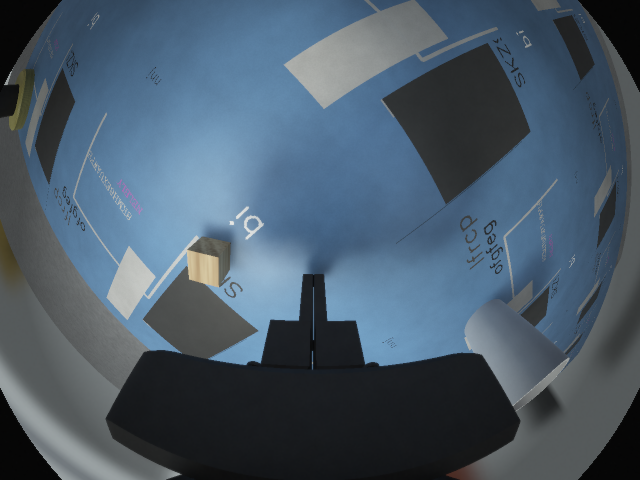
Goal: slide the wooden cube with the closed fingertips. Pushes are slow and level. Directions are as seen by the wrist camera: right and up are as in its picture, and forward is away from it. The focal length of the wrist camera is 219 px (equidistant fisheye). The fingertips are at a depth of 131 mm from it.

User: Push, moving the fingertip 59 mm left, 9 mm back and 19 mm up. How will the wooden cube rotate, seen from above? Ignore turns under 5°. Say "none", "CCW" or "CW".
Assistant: CCW

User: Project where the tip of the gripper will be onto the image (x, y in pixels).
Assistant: (215, 248)

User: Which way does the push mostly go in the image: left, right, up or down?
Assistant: left

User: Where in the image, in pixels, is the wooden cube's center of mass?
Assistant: (209, 260)
